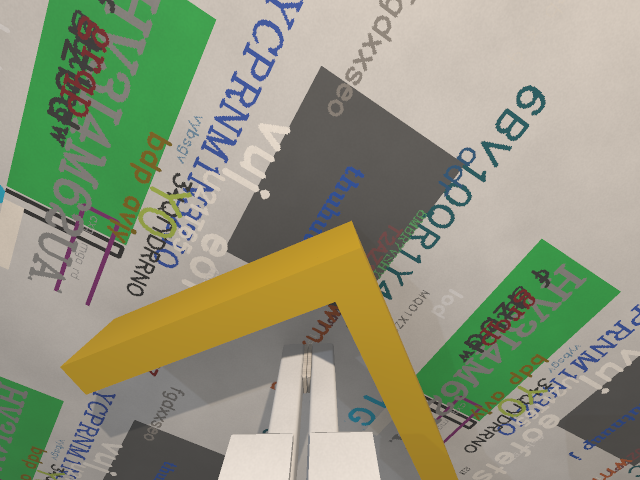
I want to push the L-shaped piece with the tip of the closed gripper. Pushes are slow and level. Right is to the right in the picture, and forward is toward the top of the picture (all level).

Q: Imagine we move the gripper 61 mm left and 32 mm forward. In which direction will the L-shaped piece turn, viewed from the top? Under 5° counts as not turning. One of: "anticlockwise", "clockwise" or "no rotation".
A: clockwise
